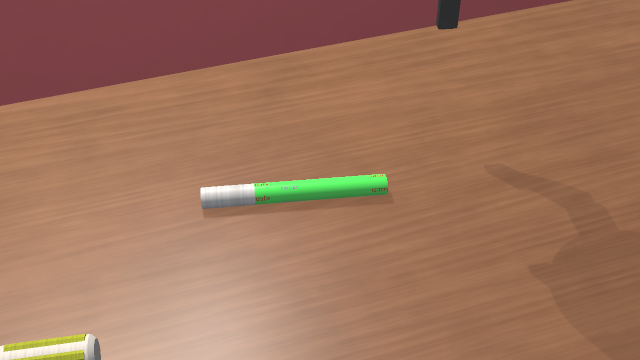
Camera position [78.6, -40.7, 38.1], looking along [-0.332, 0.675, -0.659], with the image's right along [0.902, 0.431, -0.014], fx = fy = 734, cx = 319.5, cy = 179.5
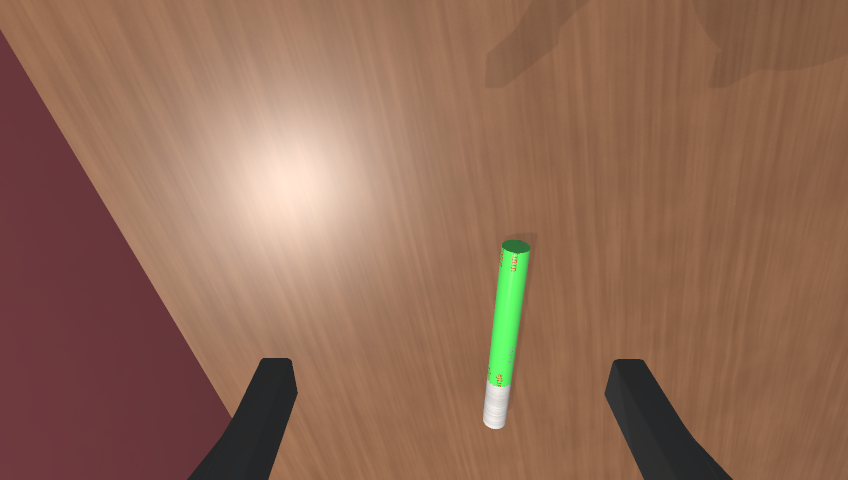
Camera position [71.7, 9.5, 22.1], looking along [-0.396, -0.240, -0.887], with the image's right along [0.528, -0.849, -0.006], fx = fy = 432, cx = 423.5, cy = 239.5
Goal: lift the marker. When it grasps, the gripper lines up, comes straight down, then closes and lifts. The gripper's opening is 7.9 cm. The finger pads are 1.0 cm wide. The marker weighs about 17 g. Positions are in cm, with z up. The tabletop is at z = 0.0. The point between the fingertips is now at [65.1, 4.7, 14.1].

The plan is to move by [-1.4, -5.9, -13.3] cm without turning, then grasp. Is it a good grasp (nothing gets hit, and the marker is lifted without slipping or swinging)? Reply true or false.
true

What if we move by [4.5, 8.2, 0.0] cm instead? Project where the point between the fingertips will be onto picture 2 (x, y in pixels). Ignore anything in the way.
[190, 10]

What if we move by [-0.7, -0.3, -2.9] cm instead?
[441, 325]

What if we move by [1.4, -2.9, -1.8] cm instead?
[556, 341]

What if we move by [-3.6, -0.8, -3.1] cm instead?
[409, 384]
